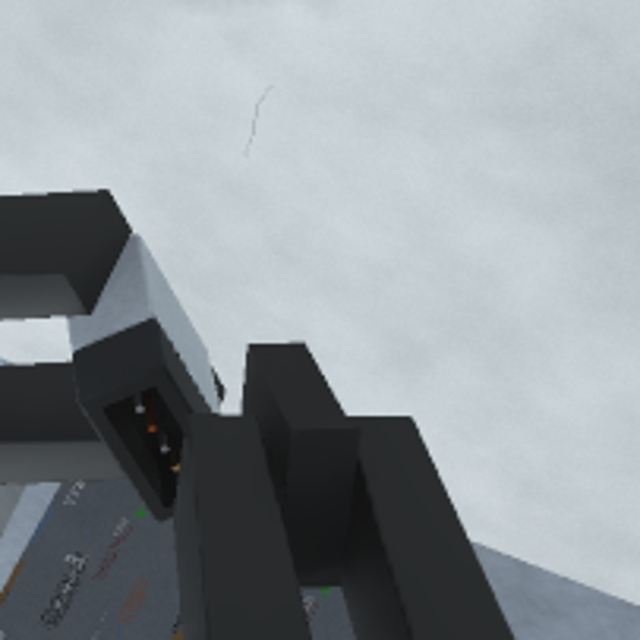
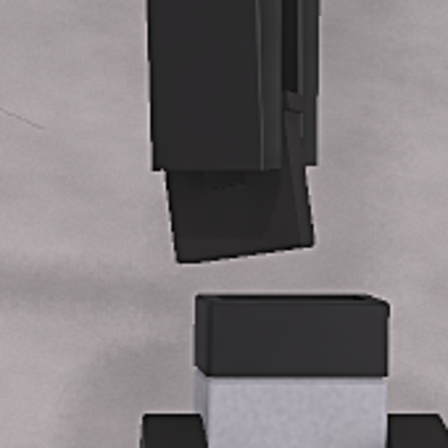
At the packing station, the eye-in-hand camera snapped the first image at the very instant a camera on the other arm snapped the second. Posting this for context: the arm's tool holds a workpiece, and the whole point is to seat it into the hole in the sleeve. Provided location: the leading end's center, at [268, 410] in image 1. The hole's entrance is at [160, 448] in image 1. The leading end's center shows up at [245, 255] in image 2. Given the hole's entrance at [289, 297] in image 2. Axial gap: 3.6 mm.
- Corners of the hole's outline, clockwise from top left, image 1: [101, 408], [155, 385], [217, 487], [165, 508]
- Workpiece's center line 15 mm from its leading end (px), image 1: [309, 494]
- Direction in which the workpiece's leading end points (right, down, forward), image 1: [-0.06, -0.43, 0.90]
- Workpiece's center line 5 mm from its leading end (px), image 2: [239, 212]
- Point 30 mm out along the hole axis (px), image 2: [294, 15]
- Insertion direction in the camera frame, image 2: [0.00, 1.00, 0.07]
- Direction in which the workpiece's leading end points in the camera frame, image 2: [0.12, 0.99, -0.06]
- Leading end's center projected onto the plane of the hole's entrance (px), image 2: [245, 286]
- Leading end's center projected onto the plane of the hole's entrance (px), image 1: [261, 386]
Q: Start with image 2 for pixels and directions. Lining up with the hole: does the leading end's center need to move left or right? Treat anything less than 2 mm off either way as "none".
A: Right
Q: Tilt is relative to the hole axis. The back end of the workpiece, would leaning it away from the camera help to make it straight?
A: No
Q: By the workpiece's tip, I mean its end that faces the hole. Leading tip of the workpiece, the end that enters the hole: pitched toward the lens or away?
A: Toward the lens
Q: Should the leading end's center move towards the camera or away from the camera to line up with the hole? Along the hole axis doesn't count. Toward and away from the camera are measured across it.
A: Towards
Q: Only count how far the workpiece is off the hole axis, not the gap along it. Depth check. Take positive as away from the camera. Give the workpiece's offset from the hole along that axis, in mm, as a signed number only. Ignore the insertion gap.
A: +11
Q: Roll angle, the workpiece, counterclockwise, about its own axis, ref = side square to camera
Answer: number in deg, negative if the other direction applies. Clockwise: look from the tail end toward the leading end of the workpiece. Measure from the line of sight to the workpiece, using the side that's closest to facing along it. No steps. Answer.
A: -19
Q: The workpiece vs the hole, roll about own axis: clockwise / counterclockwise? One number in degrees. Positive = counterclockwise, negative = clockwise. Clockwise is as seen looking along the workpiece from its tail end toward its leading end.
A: -30
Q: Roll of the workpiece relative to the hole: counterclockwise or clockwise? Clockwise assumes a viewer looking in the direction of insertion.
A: Clockwise
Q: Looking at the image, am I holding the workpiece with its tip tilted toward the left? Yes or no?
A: No
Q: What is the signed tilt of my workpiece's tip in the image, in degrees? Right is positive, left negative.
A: 8°
